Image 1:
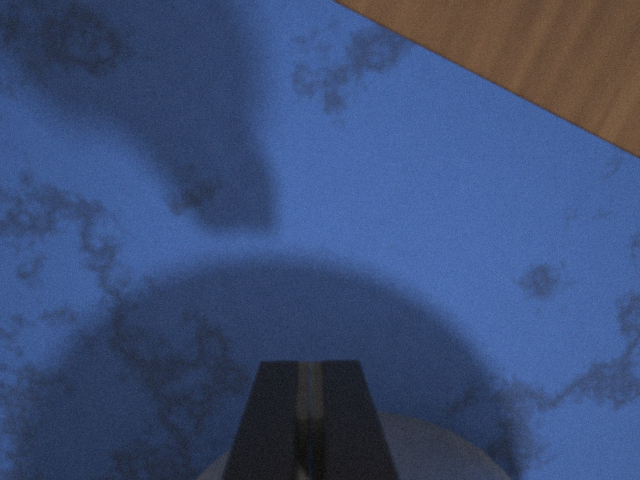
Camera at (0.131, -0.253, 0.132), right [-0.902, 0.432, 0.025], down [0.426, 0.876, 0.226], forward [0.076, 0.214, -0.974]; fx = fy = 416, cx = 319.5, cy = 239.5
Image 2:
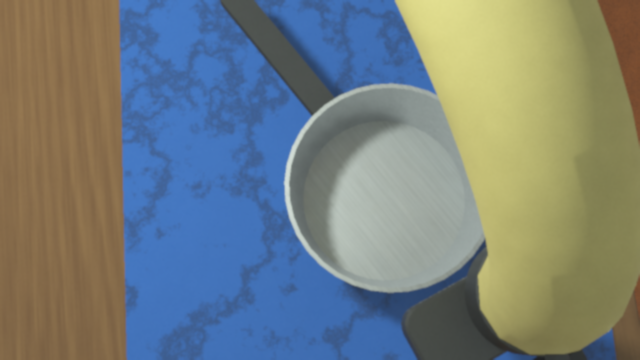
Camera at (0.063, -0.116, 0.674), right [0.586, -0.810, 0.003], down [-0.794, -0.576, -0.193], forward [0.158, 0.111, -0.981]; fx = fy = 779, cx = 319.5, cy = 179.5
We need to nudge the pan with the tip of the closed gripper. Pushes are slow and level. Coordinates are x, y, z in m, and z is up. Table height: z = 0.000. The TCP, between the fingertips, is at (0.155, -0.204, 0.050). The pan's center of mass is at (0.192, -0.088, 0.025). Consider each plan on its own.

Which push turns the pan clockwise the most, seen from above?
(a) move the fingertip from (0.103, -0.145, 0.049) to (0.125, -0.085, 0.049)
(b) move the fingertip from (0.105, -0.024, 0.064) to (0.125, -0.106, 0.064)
(a)

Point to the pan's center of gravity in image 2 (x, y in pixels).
(380, 188)
